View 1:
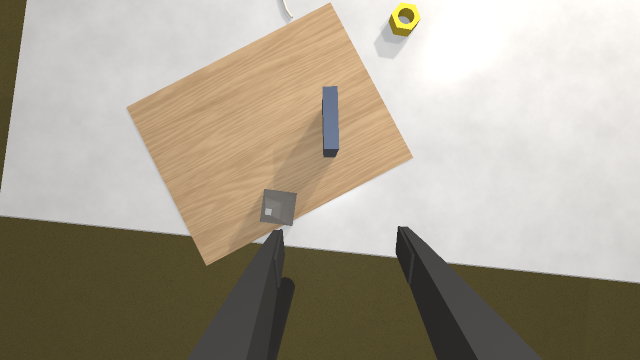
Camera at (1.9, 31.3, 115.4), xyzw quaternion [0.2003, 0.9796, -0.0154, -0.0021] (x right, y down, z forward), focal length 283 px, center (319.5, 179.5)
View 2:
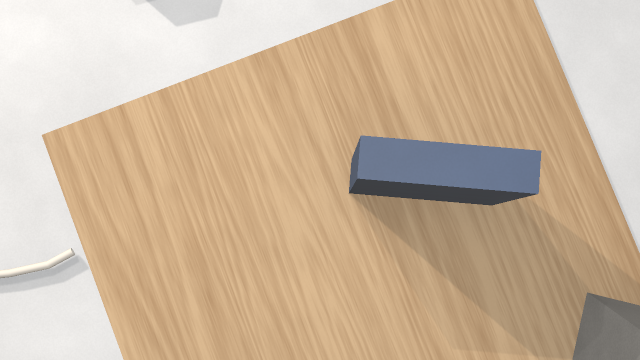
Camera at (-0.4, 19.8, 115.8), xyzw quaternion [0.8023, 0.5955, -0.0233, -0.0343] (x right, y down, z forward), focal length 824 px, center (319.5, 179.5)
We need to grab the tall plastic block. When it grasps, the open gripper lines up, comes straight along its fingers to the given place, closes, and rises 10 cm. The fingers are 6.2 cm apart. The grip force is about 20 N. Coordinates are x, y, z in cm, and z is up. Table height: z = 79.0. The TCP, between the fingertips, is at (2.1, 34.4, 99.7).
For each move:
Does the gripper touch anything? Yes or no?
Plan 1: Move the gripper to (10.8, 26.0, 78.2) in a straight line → Yes
